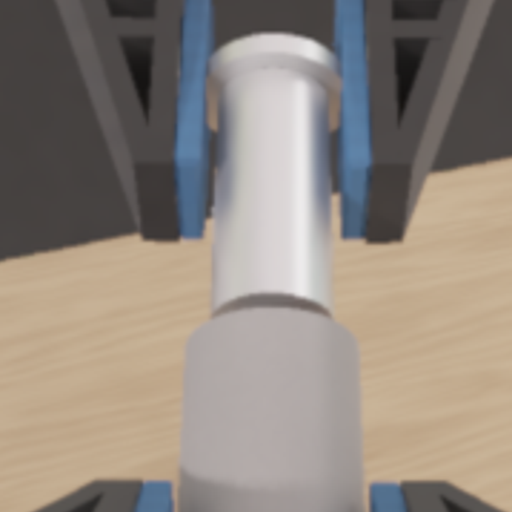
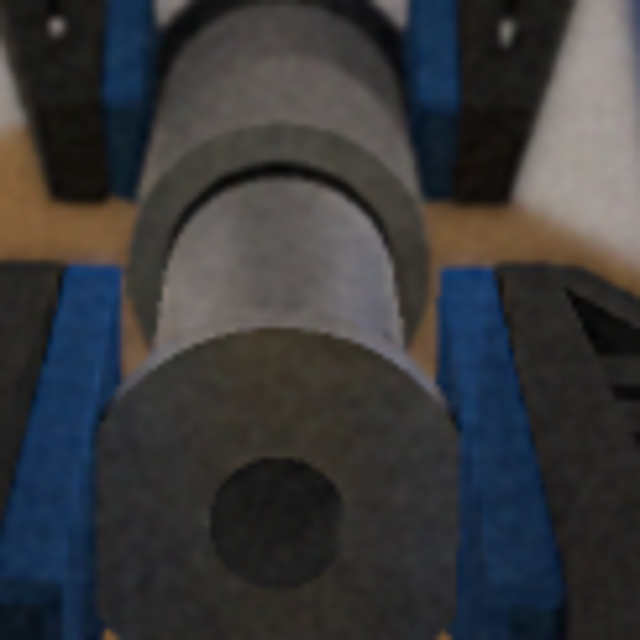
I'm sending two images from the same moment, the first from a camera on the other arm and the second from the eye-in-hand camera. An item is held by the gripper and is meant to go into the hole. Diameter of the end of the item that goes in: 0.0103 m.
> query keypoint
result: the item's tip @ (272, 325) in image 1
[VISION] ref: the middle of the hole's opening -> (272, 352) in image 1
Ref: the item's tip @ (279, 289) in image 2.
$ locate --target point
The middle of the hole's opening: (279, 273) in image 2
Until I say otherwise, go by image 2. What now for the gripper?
It's lined up and straight, so guide it straight in.
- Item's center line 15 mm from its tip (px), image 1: (273, 177)
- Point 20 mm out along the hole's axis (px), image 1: (273, 155)
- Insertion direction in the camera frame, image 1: [0.00, 0.83, -0.55]
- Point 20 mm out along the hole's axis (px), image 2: (277, 435)
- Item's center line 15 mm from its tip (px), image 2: (278, 411)
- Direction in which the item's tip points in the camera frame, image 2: [-0.01, -0.10, 0.99]
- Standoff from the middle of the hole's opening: 3 mm
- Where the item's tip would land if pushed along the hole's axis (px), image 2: (280, 272)
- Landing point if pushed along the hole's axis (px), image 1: (271, 352)
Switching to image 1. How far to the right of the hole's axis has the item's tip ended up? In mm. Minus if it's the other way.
0
